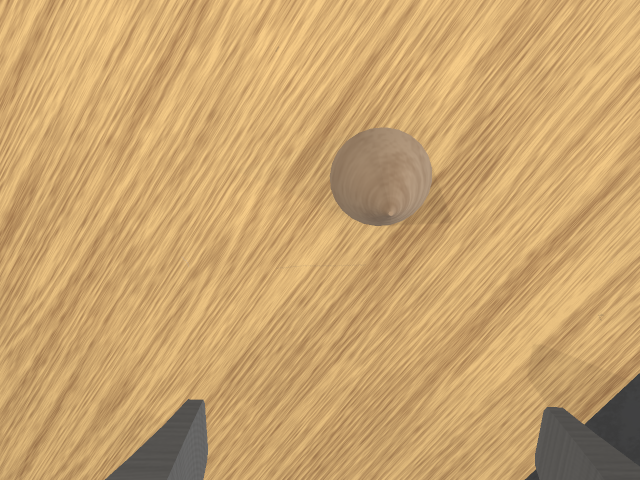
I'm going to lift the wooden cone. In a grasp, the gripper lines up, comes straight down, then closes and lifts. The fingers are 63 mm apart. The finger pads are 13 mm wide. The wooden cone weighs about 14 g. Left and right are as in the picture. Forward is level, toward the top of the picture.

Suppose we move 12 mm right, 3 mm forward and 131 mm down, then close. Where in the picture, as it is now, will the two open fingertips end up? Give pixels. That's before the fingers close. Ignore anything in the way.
(301, 194) and (463, 197)

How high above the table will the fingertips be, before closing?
28 mm

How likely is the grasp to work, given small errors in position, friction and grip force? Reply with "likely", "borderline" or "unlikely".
likely

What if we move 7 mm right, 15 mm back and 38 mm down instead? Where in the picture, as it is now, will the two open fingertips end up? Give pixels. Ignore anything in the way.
(266, 373) and (511, 379)

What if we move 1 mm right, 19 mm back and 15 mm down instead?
(230, 448) and (510, 454)
